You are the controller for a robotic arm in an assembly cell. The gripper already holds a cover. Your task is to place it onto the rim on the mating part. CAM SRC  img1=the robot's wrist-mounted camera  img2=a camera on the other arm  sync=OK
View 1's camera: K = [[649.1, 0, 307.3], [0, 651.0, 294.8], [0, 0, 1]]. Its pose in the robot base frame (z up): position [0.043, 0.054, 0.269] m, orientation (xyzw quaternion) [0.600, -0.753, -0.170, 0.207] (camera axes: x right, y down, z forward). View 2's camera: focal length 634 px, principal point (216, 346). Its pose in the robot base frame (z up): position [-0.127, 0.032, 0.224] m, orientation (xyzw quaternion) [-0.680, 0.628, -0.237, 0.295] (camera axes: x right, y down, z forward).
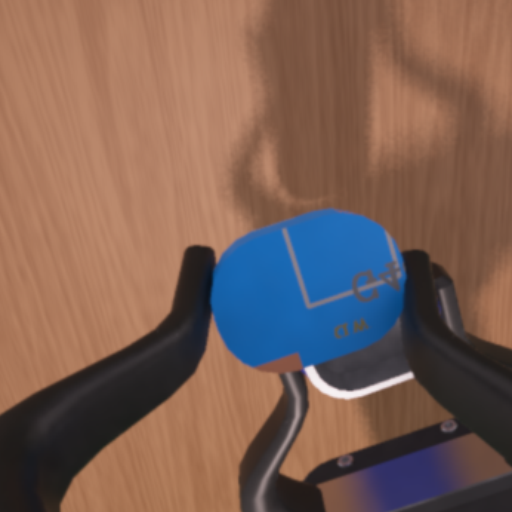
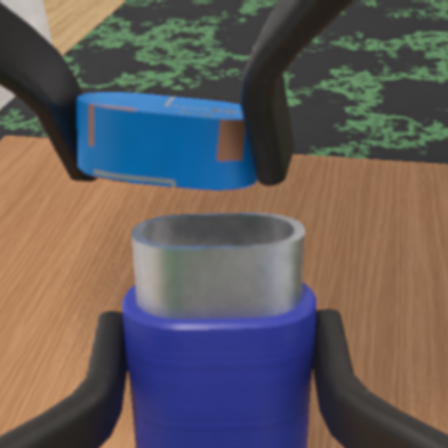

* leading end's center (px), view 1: (301, 282)
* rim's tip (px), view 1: (372, 343)
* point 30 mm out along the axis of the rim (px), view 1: (398, 398)
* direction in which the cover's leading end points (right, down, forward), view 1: [-0.14, -0.19, 0.97]
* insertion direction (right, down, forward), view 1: [-0.04, -0.22, 0.97]
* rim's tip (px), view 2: (218, 229)
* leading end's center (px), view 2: (169, 171)
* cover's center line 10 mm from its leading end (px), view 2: (172, 117)
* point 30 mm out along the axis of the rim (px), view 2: (215, 36)
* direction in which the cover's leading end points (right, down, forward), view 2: [-0.09, 0.88, 0.46]
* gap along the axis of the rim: 6.0 mm
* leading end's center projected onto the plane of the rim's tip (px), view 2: (170, 202)
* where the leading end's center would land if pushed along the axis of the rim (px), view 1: (300, 276)

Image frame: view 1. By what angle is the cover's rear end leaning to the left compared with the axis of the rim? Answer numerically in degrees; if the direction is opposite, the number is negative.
-5.9

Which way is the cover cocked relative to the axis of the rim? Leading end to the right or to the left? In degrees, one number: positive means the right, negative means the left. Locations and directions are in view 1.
-5.9

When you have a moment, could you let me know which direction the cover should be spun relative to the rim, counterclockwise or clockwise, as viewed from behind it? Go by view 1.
Counterclockwise

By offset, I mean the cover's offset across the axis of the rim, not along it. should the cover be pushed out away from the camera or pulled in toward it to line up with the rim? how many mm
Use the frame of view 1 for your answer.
pushed out away from the camera, 18.3 mm

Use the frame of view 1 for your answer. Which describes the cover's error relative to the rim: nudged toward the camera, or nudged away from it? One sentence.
It's nudged toward the camera.

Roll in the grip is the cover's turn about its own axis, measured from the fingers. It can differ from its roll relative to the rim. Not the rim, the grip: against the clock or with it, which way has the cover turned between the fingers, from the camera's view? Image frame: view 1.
against

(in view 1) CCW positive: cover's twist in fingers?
+18.5°

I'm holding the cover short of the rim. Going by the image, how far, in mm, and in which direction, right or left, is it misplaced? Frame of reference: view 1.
9.2 mm, left

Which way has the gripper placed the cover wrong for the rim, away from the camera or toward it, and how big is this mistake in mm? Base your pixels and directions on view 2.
Away from the camera, 18.6 mm.

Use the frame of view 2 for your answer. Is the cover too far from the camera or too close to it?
Too far from the camera, by 18.6 mm.

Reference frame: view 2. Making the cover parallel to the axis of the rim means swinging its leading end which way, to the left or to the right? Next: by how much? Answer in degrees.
right, 5.9 degrees
